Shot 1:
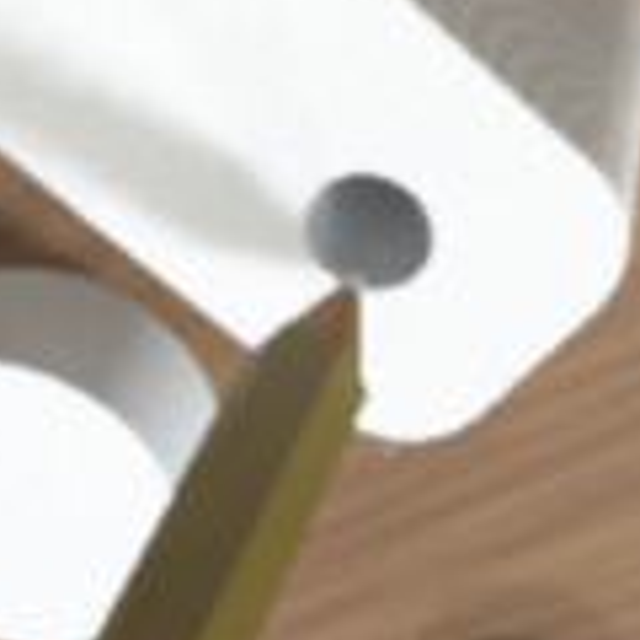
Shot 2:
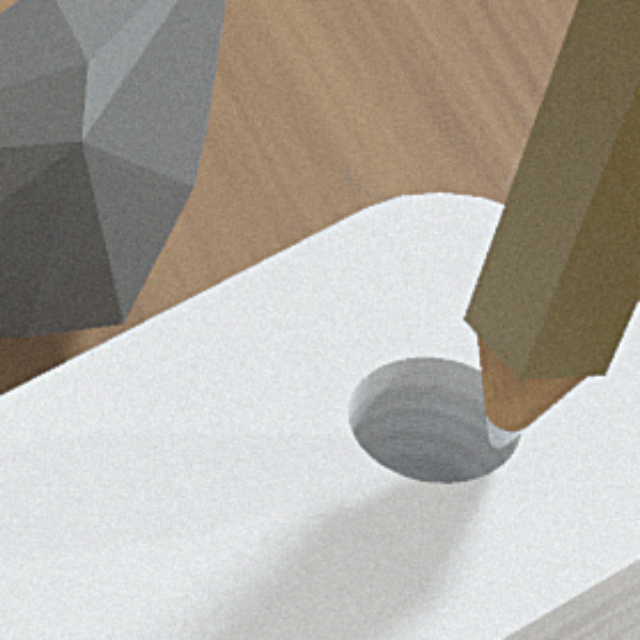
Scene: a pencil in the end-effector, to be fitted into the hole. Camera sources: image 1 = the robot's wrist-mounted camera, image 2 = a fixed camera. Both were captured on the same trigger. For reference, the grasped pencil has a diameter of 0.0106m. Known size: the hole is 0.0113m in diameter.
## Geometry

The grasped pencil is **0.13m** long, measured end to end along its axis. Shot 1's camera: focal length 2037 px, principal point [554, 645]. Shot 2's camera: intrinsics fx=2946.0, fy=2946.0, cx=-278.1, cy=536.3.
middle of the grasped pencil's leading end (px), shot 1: [356, 278]
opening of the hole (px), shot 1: [369, 233]
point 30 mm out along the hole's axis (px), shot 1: [299, 435]
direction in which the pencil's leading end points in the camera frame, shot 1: [0.22, -0.69, 0.69]
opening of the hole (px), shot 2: [434, 419]
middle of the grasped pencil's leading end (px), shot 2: [497, 441]
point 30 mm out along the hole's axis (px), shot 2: [507, 73]
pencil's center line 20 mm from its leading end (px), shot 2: [573, 254]
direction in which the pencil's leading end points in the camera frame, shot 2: [0.00, 0.53, 0.85]
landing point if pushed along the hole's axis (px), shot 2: [497, 443]
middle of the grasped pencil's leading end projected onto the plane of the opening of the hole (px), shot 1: [357, 276]
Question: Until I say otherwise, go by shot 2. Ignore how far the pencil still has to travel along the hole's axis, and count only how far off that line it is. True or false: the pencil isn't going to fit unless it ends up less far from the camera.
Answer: False
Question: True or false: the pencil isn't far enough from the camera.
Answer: True
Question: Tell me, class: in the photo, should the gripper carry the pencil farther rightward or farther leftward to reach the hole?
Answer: It should carry it farther leftward.
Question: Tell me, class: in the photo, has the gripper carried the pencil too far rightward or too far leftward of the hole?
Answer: It has carried it too far rightward.
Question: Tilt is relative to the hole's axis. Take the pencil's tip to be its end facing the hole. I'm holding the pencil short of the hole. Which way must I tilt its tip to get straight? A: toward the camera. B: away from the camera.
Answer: A
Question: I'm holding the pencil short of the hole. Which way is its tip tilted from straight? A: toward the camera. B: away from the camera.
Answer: B
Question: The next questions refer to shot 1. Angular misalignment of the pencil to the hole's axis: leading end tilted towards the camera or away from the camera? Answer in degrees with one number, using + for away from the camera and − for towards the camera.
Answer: -7
